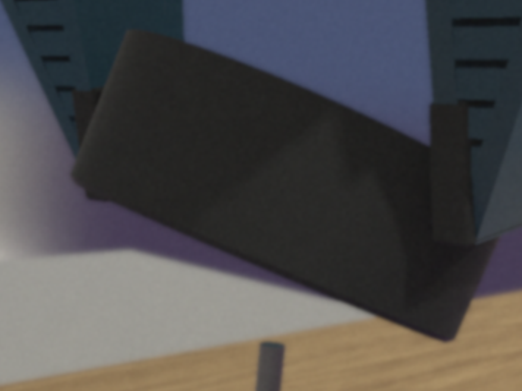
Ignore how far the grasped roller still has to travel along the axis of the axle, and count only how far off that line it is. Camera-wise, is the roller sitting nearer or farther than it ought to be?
nearer
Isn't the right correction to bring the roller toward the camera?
No
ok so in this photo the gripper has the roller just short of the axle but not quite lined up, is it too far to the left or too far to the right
too far to the left
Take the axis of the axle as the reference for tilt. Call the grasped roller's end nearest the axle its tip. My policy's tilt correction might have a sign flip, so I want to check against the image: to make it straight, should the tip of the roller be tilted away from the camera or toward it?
The tip should be tilted away from the camera.
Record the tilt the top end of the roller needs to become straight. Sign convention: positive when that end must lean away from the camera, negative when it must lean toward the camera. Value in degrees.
-8°
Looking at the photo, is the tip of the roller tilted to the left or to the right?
To the left.
